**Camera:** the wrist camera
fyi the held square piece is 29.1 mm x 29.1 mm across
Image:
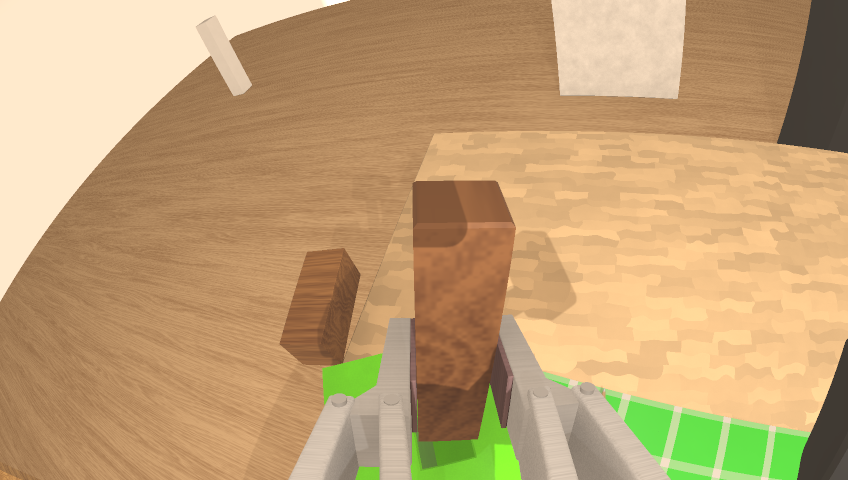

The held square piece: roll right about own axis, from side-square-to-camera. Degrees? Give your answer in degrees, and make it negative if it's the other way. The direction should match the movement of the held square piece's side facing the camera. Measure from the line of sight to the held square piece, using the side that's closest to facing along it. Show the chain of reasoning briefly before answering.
Across its tip, its midline runs from (420, 418) to (472, 416)
Square to the camera, that would run from (420, 415) to (472, 418)
So it's rolled about 7° right
So: 7
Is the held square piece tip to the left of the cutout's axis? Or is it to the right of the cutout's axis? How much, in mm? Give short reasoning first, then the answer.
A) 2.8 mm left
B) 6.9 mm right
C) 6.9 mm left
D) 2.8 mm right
Tip at (446, 417), cutout at (442, 438)
Gap along the axis ≈ 22.8 mm
Pushed straight in, it lands at (454, 427)
Its miss has a component of 12.2 px right
Scale that way ≈ 1.76 px/mm
Offset = 12.2 / 1.76 = 6.9 mm
So: B
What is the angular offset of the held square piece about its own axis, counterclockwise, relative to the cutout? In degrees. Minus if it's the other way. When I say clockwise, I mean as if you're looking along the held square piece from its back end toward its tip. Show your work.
Across its tip, its midline runs from (420, 418) to (472, 416)
Matched to the cutout, that would run from (420, 420) to (471, 413)
So it's rolled about 7° clockwise
So: -7
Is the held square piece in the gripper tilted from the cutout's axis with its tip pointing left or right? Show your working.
Tip at (446, 417)
50 mm back along its center line: (451, 357)
If it were straight, that would be at (421, 385)
The difference has a component of 28.2 px right
At about 2.38 px/mm, that's 28.2 / 2.38 = 11.8 mm
Its back end leans asin(11.8 / 50) = 14° that way, so its tip points left
So: left
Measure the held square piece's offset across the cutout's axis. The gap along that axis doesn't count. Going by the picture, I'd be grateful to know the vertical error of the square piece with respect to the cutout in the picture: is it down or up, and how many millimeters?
Up, 5.7 mm
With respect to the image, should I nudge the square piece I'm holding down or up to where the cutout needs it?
down
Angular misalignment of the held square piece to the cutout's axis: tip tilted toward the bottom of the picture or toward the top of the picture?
down
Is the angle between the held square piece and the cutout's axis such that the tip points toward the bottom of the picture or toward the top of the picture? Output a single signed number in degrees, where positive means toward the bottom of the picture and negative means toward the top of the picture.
15
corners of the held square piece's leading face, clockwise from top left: (419, 397), (469, 395), (475, 438), (421, 440)
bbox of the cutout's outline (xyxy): [412, 407, 474, 468]
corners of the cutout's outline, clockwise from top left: (412, 420), (462, 407), (474, 456), (421, 468)
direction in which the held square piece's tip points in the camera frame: [0.00, 0.83, 0.56]
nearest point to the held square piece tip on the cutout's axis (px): (433, 428)
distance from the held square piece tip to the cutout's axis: 9.0 mm
